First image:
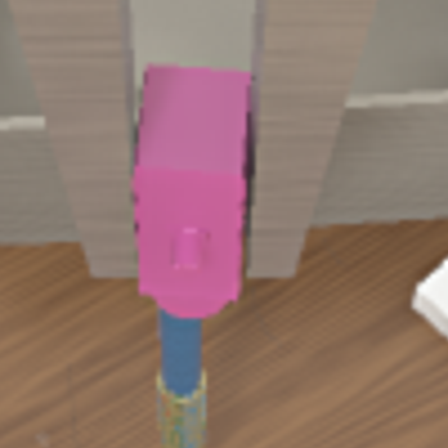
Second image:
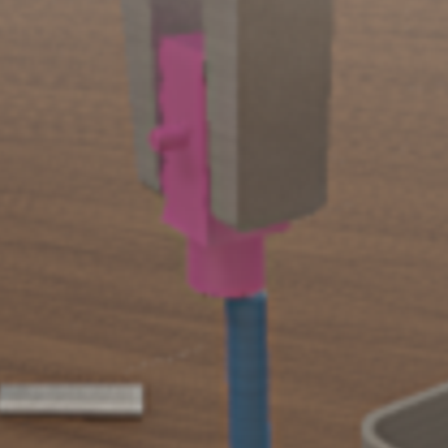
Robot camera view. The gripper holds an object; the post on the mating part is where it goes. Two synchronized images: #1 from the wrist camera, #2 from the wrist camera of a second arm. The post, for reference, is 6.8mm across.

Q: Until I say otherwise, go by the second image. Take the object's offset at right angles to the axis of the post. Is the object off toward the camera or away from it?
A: toward

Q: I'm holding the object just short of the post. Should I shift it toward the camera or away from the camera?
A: I should shift it away from the camera.

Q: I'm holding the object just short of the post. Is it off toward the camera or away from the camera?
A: It's off toward the camera.

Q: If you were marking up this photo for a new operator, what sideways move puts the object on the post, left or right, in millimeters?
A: Right, 2.9 mm

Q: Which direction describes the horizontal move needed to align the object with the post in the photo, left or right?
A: Right

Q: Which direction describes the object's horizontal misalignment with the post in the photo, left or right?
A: Left
